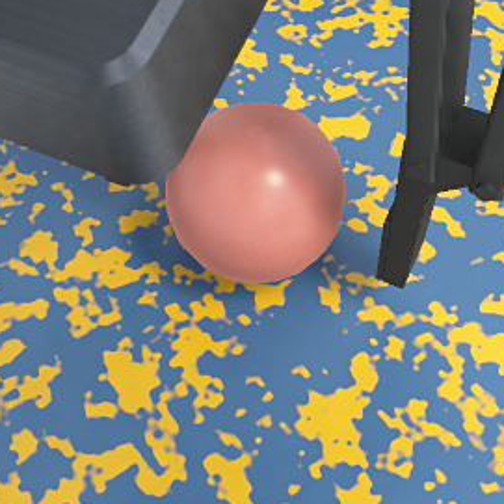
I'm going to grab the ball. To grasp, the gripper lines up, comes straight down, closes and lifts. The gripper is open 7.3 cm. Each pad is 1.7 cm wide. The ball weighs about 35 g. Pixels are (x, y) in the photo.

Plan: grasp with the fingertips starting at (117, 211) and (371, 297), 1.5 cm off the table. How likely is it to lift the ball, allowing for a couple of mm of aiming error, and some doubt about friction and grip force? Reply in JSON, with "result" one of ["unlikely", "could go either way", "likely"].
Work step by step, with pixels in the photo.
Way in: clear.
The fingers overlap it by 3.2 cm from their tips.
Width at the pads: 4.5 cm
Once gripped, the pads press on it about 10° from head-on.
Weight: about 35 g
Center of mass: (255, 192), 1.5 cm horizontally from the middle of where it's gripped
The pads can hold that.
Answer: {"result": "likely"}
